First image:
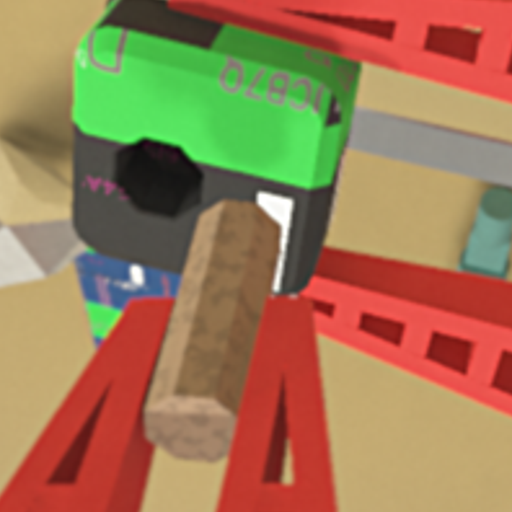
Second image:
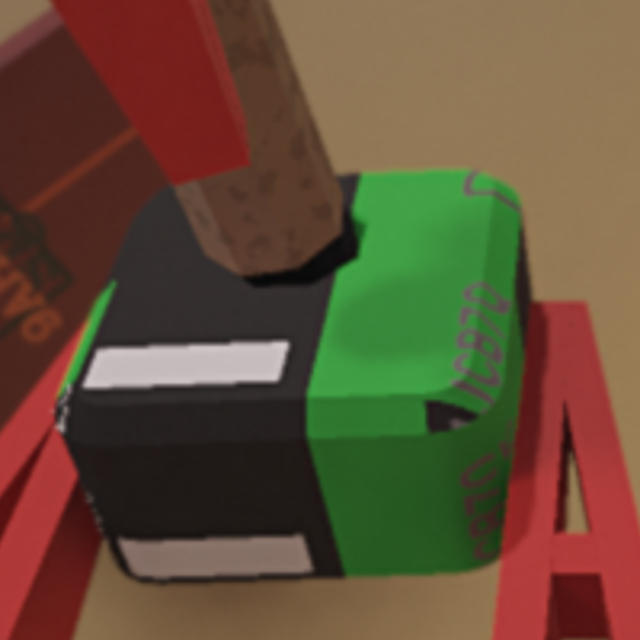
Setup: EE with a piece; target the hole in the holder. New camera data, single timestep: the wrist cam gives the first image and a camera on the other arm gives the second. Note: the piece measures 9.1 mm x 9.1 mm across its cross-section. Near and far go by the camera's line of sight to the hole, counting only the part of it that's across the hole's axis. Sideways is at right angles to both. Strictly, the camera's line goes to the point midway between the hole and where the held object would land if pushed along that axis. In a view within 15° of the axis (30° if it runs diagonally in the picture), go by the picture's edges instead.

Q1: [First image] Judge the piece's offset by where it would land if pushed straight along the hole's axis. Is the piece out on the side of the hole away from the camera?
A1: No
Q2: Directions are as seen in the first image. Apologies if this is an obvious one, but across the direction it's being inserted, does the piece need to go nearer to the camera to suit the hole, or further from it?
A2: further
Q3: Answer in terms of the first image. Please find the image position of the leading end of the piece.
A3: (241, 233)
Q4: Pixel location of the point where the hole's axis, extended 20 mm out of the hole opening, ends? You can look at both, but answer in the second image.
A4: (237, 14)
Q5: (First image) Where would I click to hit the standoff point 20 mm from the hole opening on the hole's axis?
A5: (103, 275)
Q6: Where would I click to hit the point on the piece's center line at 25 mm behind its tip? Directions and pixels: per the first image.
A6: (202, 396)
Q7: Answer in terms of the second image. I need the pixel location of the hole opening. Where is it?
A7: (295, 241)
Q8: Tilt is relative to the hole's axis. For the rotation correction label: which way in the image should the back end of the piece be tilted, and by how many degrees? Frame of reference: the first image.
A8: Left, 7°
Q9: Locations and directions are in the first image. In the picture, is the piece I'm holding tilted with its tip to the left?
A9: Yes
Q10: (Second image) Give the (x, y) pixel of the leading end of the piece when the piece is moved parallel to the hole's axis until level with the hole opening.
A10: (306, 345)
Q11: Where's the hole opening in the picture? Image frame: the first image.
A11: (158, 179)
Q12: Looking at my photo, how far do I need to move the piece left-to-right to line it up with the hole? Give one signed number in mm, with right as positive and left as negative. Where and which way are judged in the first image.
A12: -11 mm
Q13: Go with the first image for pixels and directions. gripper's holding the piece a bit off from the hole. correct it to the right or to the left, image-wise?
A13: to the left
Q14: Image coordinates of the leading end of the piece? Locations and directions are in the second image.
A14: (275, 225)
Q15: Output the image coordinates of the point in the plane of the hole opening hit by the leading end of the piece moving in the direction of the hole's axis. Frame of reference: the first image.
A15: (263, 183)
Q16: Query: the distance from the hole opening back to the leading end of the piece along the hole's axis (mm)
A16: 11 mm
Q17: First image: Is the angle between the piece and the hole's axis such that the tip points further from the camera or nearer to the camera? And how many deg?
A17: Nearer, 3°
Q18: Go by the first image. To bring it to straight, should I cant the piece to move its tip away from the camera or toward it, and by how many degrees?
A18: Tip away from the camera, 3°
